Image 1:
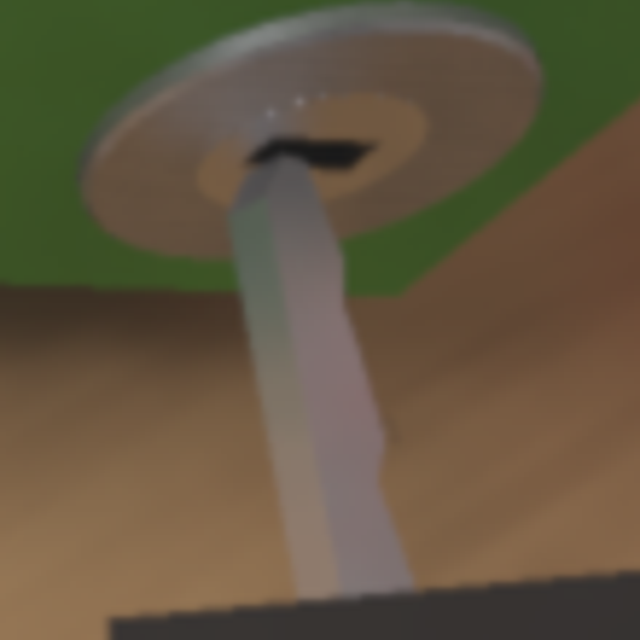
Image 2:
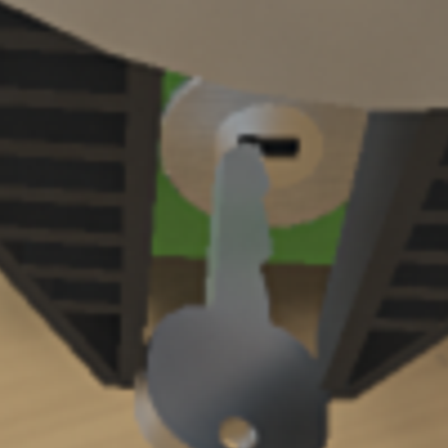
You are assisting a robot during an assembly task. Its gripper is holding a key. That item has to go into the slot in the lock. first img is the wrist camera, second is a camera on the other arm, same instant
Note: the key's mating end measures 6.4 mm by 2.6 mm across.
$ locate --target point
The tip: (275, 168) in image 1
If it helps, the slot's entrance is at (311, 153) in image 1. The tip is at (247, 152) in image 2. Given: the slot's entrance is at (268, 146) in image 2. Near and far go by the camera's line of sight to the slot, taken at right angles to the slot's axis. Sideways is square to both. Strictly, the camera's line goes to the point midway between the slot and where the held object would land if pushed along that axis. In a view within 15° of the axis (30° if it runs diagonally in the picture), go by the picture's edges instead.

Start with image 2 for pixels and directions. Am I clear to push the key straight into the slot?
Not yet. Tilt the key's back end 4 degrees nearer to the camera, pivoting on its tip. Twist it 18 degrees anticlockwise, as seen from its back end. Shift the key 2.4 mm to the right. Then push it straight in.
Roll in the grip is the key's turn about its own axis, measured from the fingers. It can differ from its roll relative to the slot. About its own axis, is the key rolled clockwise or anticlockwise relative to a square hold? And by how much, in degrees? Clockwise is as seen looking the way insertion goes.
18 degrees clockwise
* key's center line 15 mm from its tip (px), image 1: (326, 427)
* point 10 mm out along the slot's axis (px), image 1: (356, 316)
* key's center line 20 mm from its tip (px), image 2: (240, 281)
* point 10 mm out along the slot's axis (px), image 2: (269, 204)
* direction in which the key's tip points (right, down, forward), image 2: [0.12, -0.60, 0.79]
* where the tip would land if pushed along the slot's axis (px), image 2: (247, 146)
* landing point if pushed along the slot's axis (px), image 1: (271, 152)
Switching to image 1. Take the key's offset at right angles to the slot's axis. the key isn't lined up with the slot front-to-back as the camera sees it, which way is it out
forward, toward the camera
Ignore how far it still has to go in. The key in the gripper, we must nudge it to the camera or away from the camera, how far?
Away from the camera, 1.4 mm.
